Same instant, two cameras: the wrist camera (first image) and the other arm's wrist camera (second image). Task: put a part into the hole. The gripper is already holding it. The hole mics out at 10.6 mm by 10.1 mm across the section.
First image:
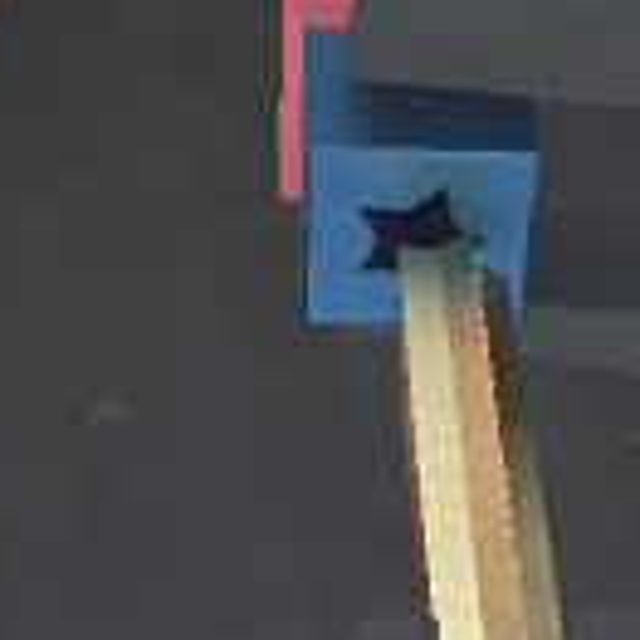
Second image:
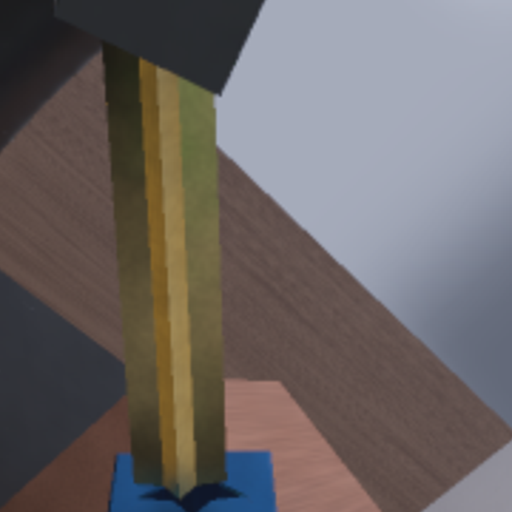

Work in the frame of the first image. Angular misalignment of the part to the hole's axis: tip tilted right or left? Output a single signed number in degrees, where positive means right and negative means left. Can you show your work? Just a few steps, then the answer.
Tip at (445,275)
30 mm back along its center line: (478,550)
If it were straight, that would be at (471,546)
The difference has a component of 7.1 px right
At about 14.33 px/mm, that's 7.1 / 14.33 = 0.5 mm
Its rear end leans asin(0.5 / 30) = 1° that way, so its tip points left
Answer: -1
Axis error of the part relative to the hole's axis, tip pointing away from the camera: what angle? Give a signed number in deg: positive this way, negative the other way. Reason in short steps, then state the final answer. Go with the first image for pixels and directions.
Tip at (445,275)
30 mm back along its center line: (478,550)
If it were straight, that would be at (471,546)
The difference has a component of 4.1 px away from the camera
At about 9.89 px/mm, that's 4.1 / 9.89 = 0.4 mm
Its rear end leans asin(0.4 / 30) = 1° that way, so its tip points towards the camera
Answer: -1
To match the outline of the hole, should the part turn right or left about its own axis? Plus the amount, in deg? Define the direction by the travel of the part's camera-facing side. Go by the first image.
left, 1°
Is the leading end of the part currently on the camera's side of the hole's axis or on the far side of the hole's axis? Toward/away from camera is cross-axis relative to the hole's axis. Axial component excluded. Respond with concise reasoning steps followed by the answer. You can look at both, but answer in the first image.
The first image: tip at (445,275), hole at (418,243)
The second image: tip at (180,476), hole at (192,488)
Let g be the gap along the axis, d the offset away from the first image's camera, and s the offset to the right in the first image
s ≈ 2.0 mm
In the first image it looks 2.6 mm out along the axis: 0.62 g + 0.79 d - 0.01 s = 2.6
In the second image it looks 1.3 mm out along the axis: 0.88 g - 0.05 d - 0.47 s = 1.3
Solving: g = 2.6 mm, d = 1.3 mm
Answer: far side
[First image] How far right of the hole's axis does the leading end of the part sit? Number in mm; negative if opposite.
2.0
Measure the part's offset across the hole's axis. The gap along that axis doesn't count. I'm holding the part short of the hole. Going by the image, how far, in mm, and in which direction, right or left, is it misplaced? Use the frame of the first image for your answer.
2.0 mm, right
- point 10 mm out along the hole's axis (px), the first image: (425,324)
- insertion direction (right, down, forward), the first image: [-0.10, -0.71, 0.69]
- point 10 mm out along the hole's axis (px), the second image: (189,402)
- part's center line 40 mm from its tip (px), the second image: (160,78)
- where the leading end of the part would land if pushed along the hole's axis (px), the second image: (181,498)
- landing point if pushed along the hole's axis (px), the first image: (444,254)
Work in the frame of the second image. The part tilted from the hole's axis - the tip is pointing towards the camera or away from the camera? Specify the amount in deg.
away, 1°
